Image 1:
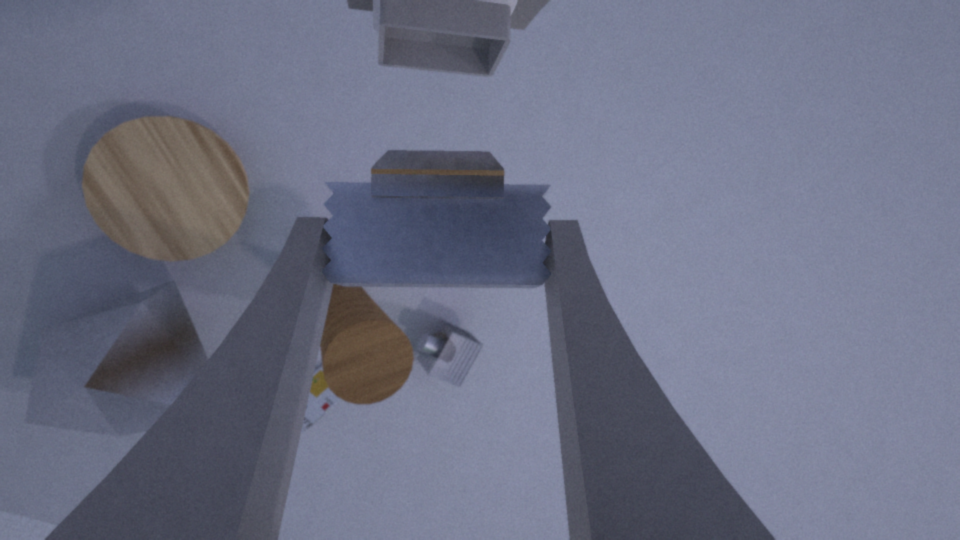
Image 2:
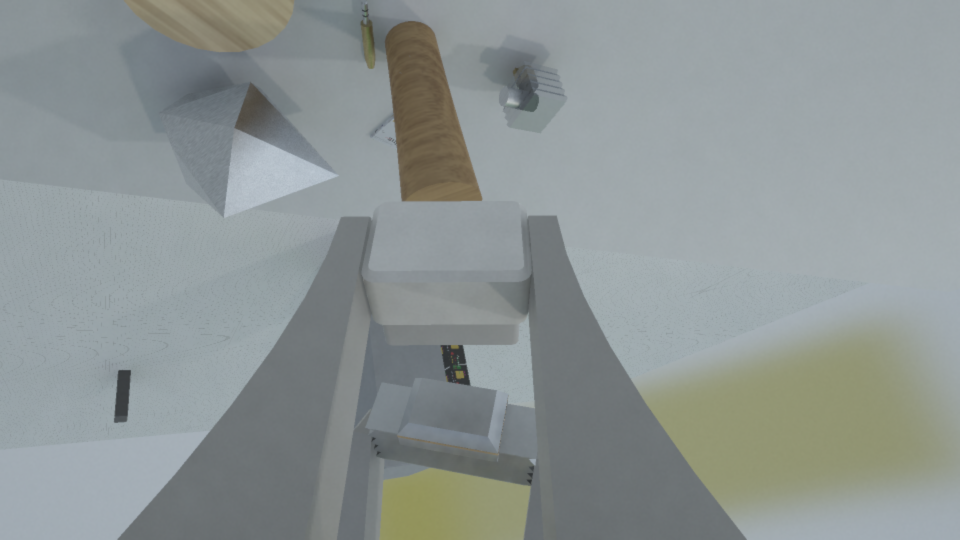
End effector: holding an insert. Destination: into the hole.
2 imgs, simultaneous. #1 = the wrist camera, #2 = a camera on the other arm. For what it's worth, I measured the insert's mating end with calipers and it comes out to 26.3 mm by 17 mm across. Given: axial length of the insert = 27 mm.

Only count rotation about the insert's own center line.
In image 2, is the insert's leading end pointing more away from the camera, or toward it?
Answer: toward
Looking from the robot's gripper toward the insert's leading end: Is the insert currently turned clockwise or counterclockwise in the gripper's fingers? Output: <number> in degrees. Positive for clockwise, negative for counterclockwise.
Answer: 0.0
